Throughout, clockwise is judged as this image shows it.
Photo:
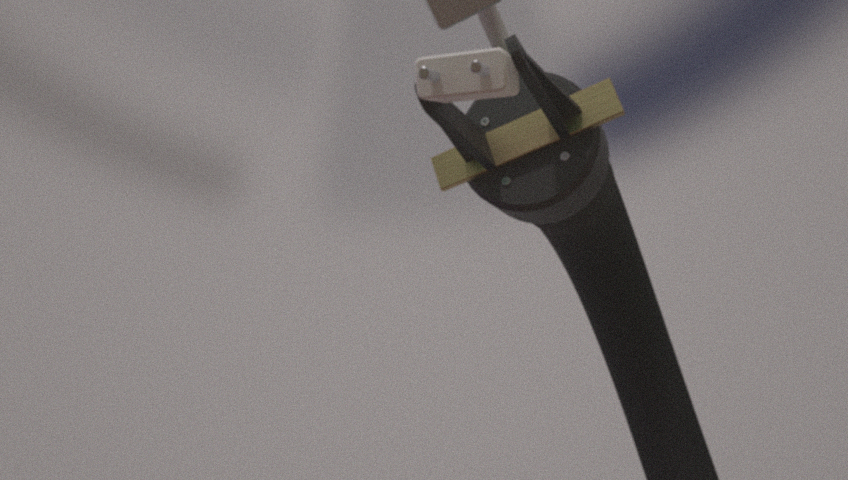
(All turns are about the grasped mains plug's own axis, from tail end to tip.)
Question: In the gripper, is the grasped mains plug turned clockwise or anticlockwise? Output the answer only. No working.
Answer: clockwise

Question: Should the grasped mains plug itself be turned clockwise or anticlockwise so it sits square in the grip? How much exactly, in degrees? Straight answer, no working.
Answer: anticlockwise, 19 degrees
